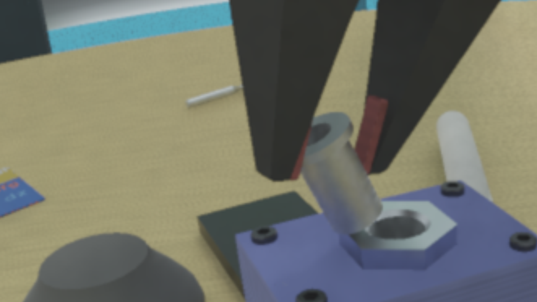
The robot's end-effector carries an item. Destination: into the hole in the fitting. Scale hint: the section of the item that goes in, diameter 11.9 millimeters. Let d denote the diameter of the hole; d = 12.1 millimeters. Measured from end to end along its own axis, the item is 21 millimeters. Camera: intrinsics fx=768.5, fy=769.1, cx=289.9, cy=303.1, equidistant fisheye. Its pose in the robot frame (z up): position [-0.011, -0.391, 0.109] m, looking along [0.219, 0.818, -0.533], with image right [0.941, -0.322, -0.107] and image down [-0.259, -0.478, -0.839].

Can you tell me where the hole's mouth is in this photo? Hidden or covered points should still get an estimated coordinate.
(396, 223)
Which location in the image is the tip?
(357, 215)
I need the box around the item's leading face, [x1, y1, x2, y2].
[331, 198, 382, 234]
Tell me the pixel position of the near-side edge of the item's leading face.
(358, 231)
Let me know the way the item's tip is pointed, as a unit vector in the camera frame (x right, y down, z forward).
[0.45, 0.70, 0.56]
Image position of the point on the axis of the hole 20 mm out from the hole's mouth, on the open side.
(392, 135)
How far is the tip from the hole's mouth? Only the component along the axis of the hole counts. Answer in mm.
2.3 mm
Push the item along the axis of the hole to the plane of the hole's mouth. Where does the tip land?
(357, 225)
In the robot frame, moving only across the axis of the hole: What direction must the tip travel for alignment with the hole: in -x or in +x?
+x
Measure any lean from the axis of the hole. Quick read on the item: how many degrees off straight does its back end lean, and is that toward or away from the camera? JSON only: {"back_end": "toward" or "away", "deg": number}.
{"back_end": "toward", "deg": 8}
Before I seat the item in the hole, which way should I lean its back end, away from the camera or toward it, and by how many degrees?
Away from the camera, by 8 degrees.
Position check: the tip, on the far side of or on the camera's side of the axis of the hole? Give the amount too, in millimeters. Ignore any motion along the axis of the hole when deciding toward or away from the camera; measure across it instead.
far side, 0.1 mm
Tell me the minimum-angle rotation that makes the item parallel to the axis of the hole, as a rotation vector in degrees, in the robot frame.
[1, 22, 0]
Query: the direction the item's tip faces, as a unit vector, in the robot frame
[0.37, -0.02, -0.93]
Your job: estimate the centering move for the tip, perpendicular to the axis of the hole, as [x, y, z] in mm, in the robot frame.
[7.6, -3.4, 0.0]
